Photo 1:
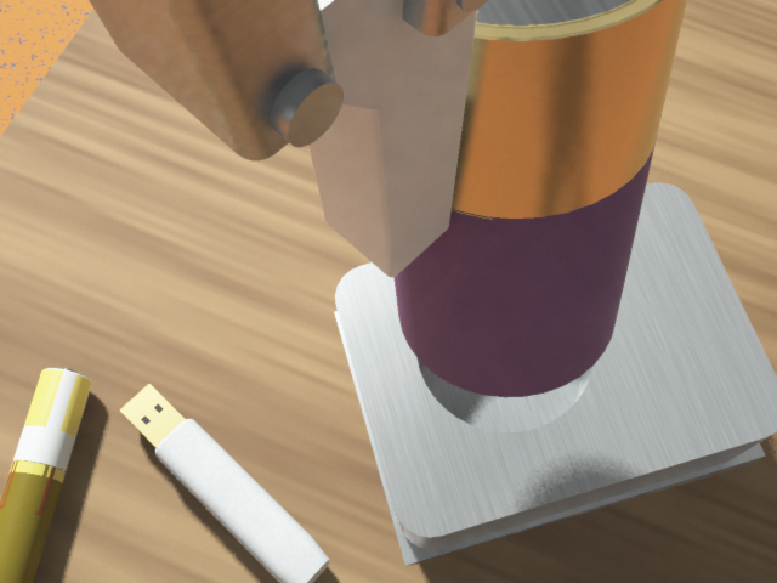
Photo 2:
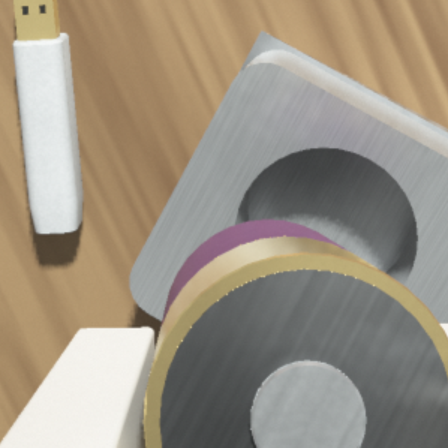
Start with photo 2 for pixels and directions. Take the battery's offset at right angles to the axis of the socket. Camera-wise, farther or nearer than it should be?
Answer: Farther
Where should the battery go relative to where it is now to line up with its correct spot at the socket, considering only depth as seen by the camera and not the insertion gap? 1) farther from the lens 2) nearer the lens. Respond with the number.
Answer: 2
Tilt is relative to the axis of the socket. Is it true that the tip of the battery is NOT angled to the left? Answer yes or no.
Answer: no
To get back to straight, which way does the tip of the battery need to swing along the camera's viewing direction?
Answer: Toward the camera
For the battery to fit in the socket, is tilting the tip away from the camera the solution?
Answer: No
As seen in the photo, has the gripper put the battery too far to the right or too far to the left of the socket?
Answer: It has put it too far to the left.
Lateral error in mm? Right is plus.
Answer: -6.0 mm
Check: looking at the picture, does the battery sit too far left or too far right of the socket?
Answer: Too far left
